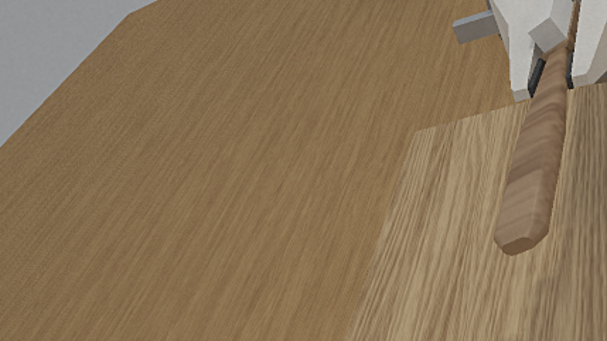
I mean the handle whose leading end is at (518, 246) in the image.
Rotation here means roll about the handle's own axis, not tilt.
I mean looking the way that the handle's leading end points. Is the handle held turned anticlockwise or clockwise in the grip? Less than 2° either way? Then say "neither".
Clockwise
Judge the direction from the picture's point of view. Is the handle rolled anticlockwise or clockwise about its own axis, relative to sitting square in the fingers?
Anticlockwise
